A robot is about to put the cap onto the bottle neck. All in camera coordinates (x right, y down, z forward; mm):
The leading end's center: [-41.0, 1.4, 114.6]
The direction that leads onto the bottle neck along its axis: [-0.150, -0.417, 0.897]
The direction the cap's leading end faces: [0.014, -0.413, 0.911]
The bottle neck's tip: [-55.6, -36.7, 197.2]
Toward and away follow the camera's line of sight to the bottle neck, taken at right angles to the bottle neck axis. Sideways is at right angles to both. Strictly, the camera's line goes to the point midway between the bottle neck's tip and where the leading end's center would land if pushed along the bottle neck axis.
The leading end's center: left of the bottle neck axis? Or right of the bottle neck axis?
Right
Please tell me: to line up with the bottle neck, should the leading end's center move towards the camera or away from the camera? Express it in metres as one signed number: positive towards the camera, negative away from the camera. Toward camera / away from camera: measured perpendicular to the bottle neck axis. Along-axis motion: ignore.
-0.001
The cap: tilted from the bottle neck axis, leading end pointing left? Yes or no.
No
